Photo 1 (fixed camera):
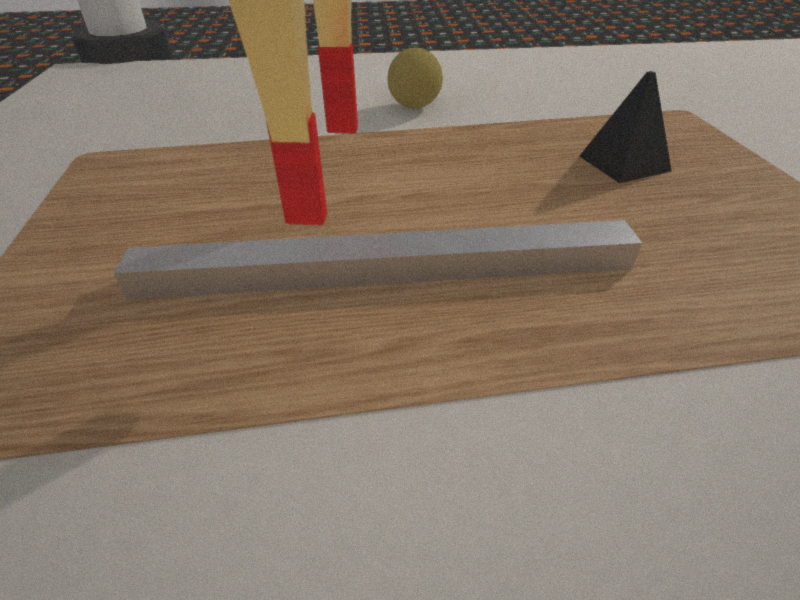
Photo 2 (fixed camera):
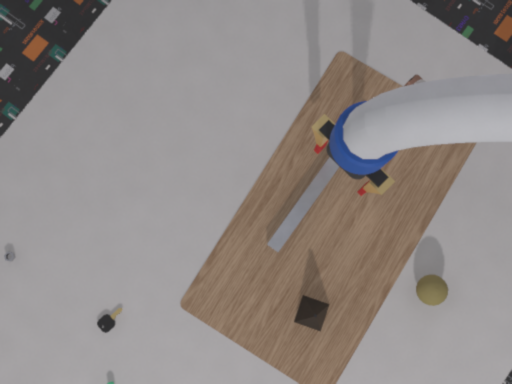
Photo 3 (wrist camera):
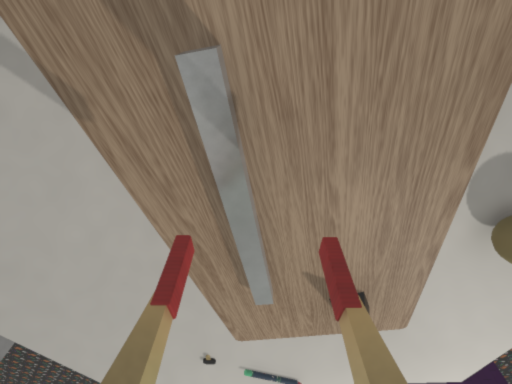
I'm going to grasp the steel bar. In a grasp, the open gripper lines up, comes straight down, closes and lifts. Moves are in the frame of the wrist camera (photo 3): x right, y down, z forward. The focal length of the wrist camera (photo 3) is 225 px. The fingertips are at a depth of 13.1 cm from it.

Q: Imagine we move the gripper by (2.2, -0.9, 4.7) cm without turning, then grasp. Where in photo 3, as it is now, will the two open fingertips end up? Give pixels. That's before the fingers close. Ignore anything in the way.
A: (237, 218) and (331, 219)

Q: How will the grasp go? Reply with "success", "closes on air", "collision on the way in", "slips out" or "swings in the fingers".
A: collision on the way in
